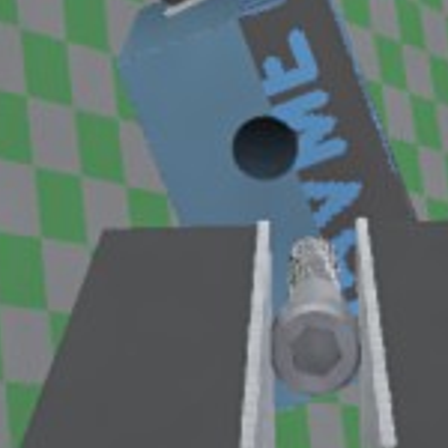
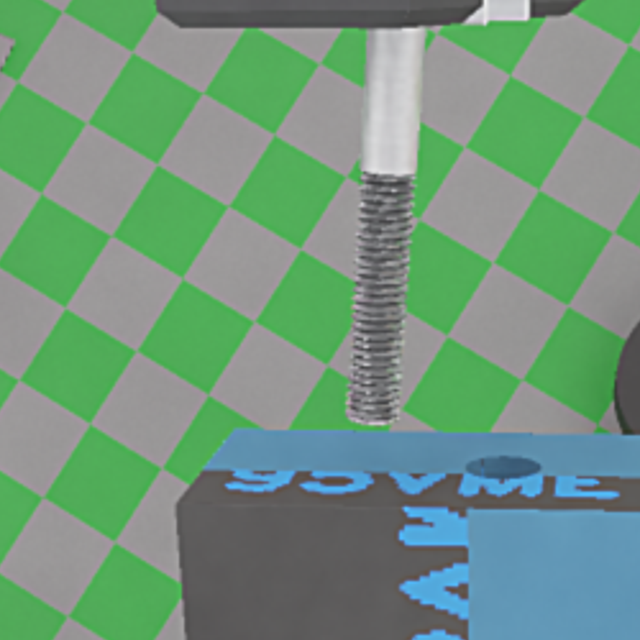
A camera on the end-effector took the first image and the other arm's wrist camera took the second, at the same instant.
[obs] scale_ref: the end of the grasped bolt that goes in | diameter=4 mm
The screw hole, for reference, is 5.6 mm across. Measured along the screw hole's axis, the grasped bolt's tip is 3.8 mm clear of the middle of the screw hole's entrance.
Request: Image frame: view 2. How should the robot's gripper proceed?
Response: Tilt the grasped bolt's back end 5° left, pivoting on its tip. Move the grasped bolt 0.009 m right. Then slide it straight in.
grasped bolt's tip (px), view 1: (313, 259)
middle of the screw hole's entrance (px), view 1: (265, 148)
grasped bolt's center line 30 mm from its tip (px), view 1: (315, 340)
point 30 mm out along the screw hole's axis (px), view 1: (266, 242)
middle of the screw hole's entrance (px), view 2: (503, 467)
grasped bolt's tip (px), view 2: (372, 418)
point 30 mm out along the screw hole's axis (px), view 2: (501, 35)
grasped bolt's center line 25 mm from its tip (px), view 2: (394, 58)
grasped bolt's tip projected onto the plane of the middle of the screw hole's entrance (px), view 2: (374, 468)
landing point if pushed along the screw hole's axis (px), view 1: (312, 247)
